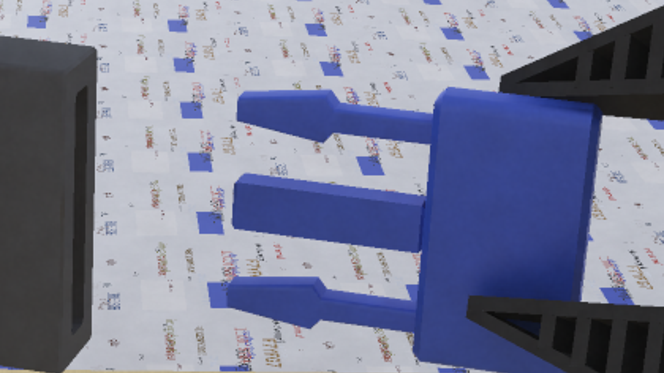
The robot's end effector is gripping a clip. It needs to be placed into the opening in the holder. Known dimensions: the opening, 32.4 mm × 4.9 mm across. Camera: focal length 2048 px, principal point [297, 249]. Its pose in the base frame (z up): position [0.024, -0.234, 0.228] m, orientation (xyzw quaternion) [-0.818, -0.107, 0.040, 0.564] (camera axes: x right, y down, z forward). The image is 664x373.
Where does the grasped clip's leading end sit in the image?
[235, 200]

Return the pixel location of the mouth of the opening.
[79, 212]

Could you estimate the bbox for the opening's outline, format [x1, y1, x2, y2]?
[71, 83, 88, 337]

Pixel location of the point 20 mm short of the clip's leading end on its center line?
[387, 219]

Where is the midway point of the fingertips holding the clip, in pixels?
[492, 200]

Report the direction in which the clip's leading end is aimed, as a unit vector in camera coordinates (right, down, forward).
[-0.97, -0.13, 0.19]

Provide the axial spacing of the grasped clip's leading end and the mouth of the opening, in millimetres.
17

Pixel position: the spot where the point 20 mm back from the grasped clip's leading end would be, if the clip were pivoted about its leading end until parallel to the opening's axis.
[387, 219]

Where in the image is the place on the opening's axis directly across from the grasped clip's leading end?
[211, 229]

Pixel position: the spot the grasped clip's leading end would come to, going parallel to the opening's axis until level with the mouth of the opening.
[109, 183]

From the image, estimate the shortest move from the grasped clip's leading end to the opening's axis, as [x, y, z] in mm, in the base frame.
[0.0, -12.3, 0.3]

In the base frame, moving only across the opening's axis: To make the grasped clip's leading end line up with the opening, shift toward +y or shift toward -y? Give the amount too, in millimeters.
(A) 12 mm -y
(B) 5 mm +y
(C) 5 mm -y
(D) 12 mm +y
A

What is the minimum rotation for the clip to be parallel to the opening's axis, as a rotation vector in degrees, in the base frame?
[0, 0, 0]

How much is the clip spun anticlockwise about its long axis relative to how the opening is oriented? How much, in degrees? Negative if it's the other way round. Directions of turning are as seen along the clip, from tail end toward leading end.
-1

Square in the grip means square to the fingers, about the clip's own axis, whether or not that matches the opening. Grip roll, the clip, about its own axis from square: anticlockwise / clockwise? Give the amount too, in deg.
27° anticlockwise

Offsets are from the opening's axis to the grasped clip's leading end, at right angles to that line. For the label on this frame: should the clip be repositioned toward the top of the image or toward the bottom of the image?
Bottom

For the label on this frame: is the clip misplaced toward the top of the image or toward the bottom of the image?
Top

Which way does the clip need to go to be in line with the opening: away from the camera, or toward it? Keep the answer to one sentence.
It needs to go toward the camera.

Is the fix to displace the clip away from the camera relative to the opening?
No

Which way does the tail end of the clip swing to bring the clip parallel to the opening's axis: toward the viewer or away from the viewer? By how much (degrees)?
0°
